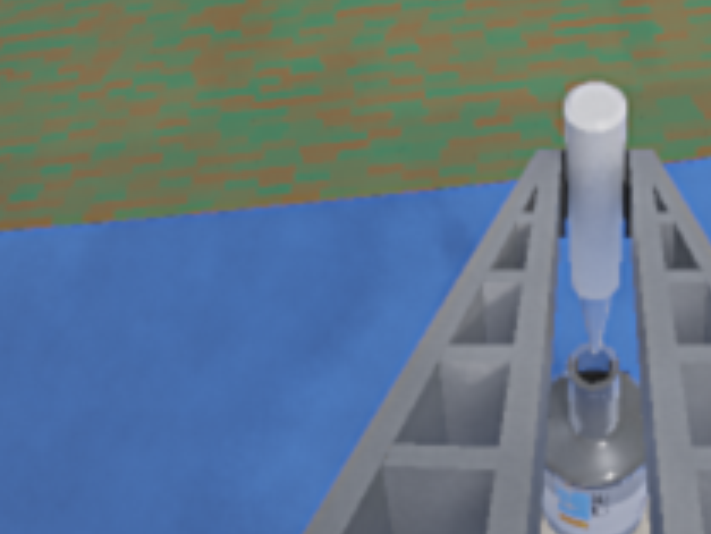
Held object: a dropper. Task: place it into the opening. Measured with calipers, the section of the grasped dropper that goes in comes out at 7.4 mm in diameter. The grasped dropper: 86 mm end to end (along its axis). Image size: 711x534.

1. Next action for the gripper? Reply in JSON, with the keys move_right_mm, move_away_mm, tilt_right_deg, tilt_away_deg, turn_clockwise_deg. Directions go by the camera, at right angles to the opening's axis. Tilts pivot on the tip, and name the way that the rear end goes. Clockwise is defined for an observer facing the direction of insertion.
{"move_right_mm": -0.4, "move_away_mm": -0.4, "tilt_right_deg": 0, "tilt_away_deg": 0, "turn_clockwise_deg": 0}
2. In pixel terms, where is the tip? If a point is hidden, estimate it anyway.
(595, 351)
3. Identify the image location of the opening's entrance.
(593, 366)
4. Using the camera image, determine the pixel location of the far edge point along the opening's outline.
(593, 348)
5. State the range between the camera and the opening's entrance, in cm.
21.8 cm
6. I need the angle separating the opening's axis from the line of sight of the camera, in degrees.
23
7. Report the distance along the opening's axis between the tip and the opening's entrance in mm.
7.4 mm
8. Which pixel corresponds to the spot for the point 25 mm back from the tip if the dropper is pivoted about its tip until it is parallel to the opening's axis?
(595, 299)
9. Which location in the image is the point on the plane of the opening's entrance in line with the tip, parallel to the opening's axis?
(595, 364)
